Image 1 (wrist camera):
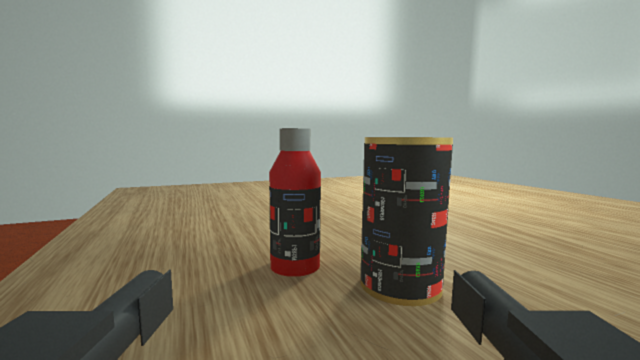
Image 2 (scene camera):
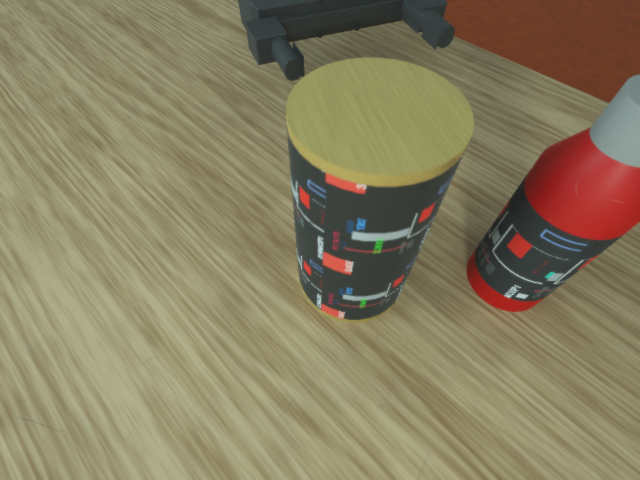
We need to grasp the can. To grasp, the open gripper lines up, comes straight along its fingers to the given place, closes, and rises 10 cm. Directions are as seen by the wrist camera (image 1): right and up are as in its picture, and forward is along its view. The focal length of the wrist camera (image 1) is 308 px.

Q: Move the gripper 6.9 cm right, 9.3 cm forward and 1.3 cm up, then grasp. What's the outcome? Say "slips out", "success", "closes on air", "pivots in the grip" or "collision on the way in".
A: closes on air
